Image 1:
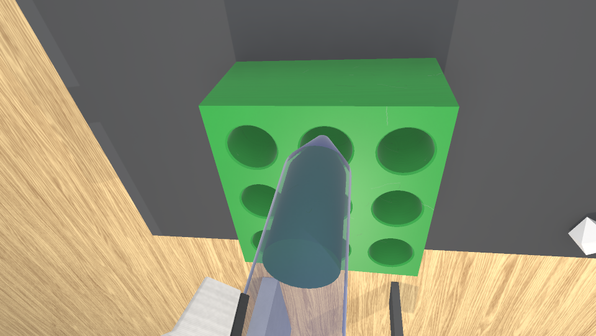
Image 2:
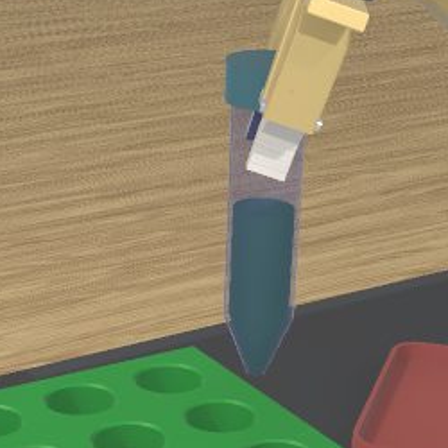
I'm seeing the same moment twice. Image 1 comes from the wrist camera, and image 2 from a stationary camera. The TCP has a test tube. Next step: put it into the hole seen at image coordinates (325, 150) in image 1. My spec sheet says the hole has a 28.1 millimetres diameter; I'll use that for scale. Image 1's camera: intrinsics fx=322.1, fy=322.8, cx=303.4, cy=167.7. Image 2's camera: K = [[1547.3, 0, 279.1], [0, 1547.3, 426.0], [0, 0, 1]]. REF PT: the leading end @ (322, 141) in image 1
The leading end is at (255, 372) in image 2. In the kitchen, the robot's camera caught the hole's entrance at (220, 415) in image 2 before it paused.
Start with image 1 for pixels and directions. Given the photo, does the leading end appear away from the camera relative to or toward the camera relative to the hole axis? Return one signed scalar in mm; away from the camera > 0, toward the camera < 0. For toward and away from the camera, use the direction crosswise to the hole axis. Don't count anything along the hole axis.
-15.5

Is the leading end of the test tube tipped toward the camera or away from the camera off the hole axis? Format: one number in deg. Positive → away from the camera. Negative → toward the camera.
1

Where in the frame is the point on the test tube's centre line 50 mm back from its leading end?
(308, 220)

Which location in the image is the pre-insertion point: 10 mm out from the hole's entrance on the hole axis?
(323, 161)

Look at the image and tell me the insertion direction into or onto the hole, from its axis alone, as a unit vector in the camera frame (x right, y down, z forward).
[0.15, -0.61, 0.78]

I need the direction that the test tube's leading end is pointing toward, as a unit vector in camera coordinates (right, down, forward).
[0.14, -0.60, 0.79]

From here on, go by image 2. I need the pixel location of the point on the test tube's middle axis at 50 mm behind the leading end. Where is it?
(261, 252)

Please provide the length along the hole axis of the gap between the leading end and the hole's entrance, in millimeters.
15.3 mm

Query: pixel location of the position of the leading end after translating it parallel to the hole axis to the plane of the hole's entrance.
(254, 407)

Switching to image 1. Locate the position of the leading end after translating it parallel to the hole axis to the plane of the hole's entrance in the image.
(325, 124)

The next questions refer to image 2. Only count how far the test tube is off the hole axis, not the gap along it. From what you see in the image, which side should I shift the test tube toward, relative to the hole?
The left

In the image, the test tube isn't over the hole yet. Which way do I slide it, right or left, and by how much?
Left, 13.5 mm
